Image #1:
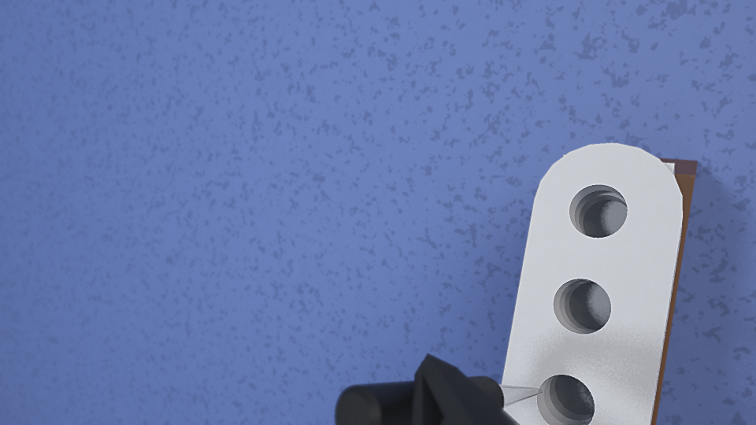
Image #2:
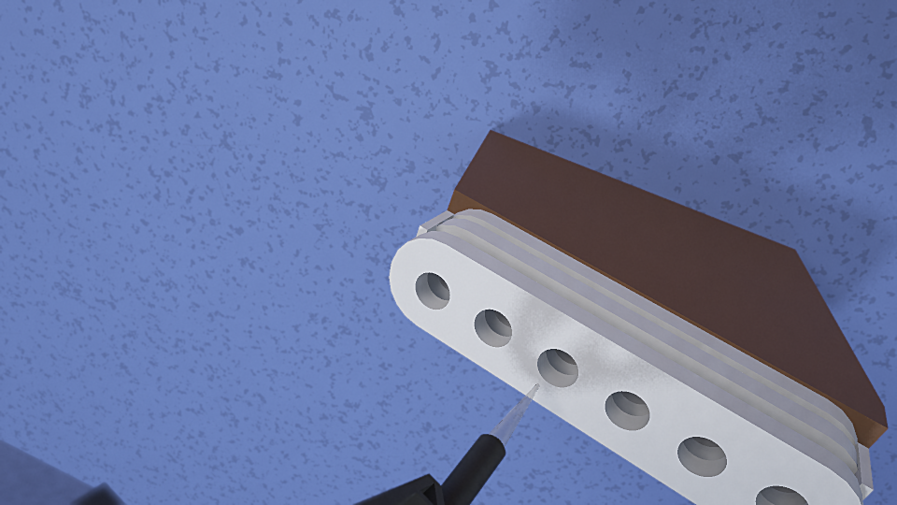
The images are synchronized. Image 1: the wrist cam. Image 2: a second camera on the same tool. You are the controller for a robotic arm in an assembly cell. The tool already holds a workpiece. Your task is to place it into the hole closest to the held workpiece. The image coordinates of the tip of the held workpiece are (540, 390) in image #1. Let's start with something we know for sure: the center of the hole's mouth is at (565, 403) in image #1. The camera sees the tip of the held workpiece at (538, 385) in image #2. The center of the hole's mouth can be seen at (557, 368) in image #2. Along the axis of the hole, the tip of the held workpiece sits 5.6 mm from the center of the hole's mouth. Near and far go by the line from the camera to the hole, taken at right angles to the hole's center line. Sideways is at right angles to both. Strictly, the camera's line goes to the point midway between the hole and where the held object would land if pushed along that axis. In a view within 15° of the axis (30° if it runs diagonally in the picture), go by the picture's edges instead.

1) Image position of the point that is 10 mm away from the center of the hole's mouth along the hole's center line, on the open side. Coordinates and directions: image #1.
(556, 410)
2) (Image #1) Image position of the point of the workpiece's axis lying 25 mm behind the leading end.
(489, 397)
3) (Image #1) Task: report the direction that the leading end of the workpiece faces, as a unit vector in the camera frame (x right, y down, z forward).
[0.62, 0.20, 0.76]
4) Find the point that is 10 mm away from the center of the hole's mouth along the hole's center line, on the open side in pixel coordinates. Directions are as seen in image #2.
(545, 384)
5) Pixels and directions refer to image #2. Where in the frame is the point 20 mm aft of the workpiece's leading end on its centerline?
(505, 428)
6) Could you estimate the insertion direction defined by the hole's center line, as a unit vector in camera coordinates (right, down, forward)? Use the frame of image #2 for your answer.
[0.48, -0.32, 0.82]
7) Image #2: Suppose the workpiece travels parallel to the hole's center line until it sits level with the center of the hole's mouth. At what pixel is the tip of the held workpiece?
(544, 375)
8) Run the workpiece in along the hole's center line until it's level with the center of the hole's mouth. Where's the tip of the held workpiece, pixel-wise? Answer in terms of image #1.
(545, 387)
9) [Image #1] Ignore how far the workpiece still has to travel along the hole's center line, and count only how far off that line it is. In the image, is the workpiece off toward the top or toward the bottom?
Top
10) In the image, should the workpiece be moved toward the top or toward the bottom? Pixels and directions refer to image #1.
Bottom
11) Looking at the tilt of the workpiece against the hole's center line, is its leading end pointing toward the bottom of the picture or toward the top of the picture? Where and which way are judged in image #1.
Down
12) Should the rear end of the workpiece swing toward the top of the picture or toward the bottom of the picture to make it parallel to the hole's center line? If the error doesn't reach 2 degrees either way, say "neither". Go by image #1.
Down
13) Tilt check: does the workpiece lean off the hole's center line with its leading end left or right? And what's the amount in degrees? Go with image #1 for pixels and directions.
9.6 degrees right
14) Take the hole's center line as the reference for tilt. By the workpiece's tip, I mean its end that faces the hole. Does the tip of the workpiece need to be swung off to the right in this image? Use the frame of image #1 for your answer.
No.
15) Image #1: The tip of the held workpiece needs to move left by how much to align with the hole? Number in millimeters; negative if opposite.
-4.3
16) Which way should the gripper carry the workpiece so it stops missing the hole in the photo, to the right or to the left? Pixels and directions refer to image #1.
It should carry it to the right.
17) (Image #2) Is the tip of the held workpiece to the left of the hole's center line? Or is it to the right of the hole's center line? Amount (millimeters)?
1.7 mm left
